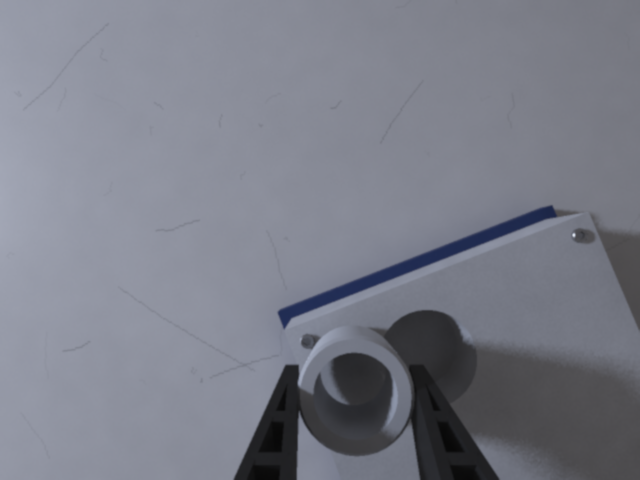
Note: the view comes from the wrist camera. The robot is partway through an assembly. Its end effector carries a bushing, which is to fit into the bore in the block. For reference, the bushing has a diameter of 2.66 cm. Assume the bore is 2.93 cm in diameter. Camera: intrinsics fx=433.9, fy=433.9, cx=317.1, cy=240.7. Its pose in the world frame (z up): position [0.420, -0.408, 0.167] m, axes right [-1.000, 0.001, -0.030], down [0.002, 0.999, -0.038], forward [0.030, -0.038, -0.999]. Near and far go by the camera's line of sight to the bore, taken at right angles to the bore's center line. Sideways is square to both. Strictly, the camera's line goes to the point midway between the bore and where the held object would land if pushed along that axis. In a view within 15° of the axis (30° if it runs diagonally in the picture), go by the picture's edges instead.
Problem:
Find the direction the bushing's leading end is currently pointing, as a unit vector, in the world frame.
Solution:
[-0.03, 0.08, -1.00]

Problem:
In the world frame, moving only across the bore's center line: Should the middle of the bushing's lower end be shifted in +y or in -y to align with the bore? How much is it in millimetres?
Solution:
-y, 2.9 mm

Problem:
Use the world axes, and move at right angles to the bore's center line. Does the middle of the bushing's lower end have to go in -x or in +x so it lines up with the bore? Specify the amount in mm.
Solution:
-x, 22.6 mm

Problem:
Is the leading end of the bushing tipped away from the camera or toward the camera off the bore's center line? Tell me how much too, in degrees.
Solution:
away, 5 degrees
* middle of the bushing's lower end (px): (352, 371)
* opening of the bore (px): (427, 359)
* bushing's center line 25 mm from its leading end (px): (354, 391)
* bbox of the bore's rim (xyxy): [378, 309, 477, 408]
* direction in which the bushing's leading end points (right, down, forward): [0.06, 0.11, 0.99]
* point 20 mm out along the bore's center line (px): (445, 377)
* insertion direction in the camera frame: [0.03, 0.04, 1.00]
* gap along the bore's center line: 3.7 mm
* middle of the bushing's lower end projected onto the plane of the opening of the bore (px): (352, 368)
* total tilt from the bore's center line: 5 degrees
